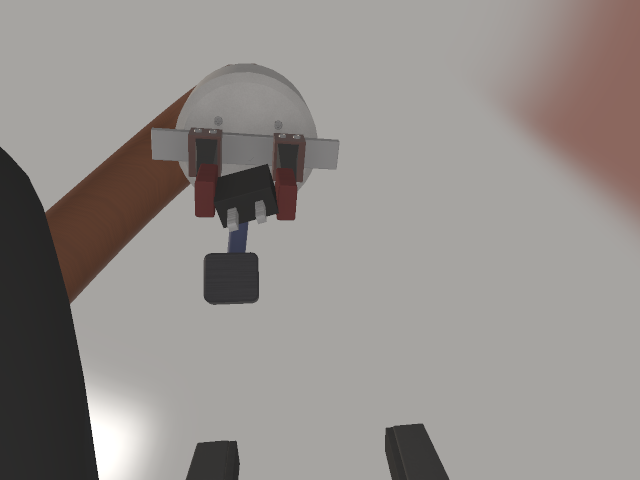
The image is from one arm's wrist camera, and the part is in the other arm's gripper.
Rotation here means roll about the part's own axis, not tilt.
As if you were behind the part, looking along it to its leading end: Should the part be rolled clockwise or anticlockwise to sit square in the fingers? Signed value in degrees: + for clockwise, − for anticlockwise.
-19
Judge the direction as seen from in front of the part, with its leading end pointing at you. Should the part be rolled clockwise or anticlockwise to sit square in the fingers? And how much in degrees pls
19 deg clockwise
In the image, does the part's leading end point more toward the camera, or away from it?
Toward
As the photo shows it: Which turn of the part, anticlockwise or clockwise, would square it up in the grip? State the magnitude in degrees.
19 deg clockwise
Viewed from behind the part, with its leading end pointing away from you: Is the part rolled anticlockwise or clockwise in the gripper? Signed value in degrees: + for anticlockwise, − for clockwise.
-19
